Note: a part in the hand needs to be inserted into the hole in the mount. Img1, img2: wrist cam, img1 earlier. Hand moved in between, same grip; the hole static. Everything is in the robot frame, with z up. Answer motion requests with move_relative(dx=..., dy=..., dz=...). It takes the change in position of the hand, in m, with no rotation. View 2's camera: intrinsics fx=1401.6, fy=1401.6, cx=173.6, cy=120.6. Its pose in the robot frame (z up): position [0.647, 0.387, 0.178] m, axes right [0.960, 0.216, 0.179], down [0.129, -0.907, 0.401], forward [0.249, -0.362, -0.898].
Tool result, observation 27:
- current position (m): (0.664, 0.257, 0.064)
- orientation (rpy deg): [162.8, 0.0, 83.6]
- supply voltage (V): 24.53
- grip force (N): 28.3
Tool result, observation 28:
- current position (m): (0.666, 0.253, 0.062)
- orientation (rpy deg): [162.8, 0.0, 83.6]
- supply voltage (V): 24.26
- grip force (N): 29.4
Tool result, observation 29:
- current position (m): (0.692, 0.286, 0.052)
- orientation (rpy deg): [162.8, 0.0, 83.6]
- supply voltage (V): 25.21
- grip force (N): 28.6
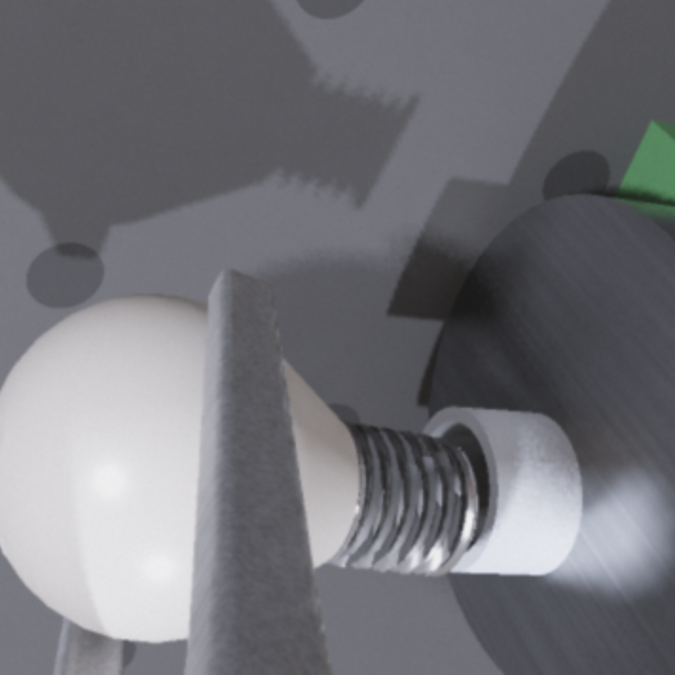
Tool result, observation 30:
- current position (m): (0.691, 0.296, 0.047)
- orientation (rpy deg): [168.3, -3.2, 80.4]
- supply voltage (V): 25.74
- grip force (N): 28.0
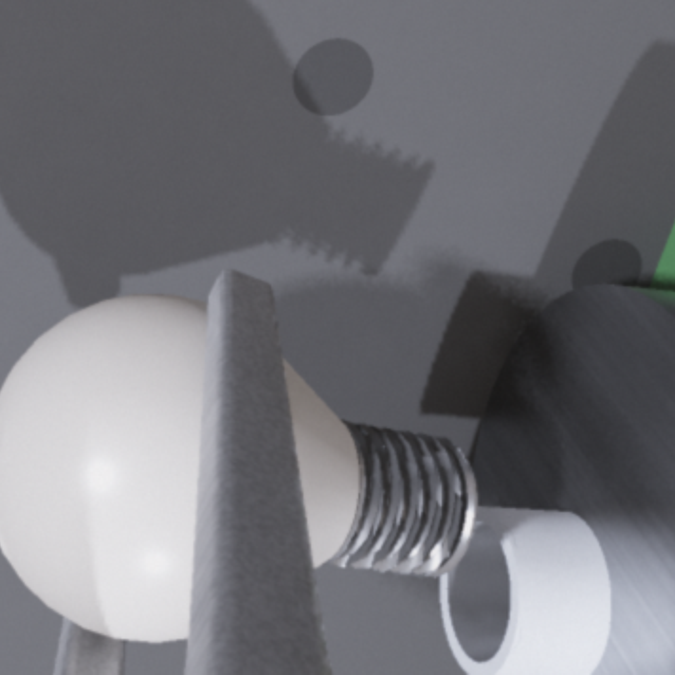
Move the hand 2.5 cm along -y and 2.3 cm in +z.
move_relative(dx=0.000, dy=-0.025, dz=0.023)
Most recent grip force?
28.0 N
